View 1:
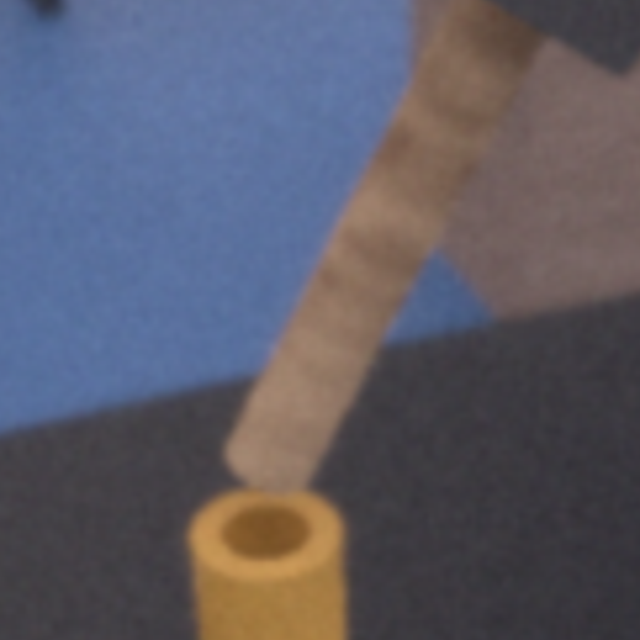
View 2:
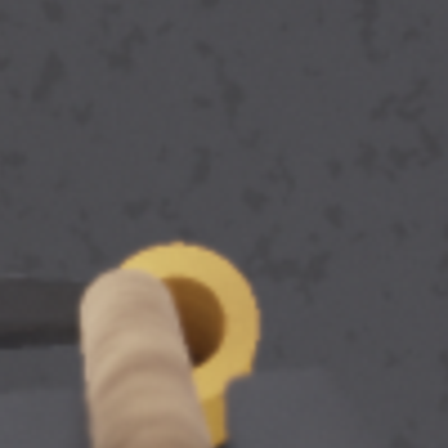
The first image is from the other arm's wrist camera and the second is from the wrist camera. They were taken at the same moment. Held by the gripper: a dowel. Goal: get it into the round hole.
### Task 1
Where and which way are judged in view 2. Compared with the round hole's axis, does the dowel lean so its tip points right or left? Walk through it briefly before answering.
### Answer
Tip at [127, 312]
30 mm back along its center line: [145, 416]
If it were straight, that would be at [118, 215]
The difference has a component of 27.2 px right
At about 15.53 px/mm, that's 27.2 / 15.53 = 1.8 mm
Its rear end leans asin(1.8 / 30) = 3° that way, so its tip points left
Answer: left
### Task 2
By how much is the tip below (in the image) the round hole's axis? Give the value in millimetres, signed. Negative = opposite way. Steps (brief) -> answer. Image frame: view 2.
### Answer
Tip at [127, 312], round hole at [177, 324]
Gap along the axis ≈ 9.6 mm
Pushed straight in, it lands at [129, 336]
Its miss has a component of 12.2 px down in the image
Scale that way ≈ 11.93 px/mm
Offset = 12.2 / 11.93 = 1.0 mm
Answer: +1.0
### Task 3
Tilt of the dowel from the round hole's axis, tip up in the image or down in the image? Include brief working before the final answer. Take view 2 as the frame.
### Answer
Tip at [127, 312]
30 mm back along its center line: [145, 416]
If it were straight, that would be at [118, 215]
The difference has a component of 192.2 px down in the image
At about 15.26 px/mm, that's 192.2 / 15.26 = 12.6 mm
Its rear end leans asin(12.6 / 30) = 25° that way, so its tip points up in the image
Answer: up
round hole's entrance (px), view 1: [266, 532]
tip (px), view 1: [263, 471]
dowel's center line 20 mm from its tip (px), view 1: [362, 279]
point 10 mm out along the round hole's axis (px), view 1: [260, 440]
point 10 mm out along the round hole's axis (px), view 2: [177, 298]
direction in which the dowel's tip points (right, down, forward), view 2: [-0.06, -0.31, 0.95]
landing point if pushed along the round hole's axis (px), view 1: [269, 560]
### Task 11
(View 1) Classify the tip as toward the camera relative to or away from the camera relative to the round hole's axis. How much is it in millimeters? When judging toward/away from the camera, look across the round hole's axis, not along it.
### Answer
4.0 mm toward
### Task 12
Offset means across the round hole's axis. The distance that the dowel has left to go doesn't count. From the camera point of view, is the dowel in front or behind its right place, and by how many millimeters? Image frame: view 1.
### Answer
In front, 4.0 mm
